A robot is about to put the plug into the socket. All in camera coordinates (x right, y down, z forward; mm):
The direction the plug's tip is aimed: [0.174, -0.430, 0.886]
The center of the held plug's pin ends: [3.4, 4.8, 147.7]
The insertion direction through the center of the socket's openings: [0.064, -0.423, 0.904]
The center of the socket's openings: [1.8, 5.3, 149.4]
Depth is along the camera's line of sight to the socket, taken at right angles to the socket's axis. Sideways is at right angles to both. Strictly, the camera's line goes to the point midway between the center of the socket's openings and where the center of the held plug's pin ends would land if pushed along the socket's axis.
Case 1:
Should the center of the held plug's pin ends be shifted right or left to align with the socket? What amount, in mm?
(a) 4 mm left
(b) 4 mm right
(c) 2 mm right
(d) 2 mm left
d

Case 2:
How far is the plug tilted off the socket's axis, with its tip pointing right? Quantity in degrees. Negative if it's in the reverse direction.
6

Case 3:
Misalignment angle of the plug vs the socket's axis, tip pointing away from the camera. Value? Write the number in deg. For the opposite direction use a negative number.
-1

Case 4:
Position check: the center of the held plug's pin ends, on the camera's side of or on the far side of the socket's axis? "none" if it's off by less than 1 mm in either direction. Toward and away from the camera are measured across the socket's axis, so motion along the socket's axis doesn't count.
Camera's side
